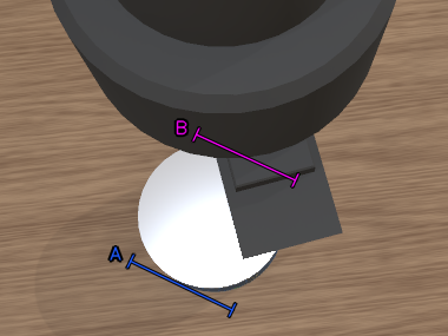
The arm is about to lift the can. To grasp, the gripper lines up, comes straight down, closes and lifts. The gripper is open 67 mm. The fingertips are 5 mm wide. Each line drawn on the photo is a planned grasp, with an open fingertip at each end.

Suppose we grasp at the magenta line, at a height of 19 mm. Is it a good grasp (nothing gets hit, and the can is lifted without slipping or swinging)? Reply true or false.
false
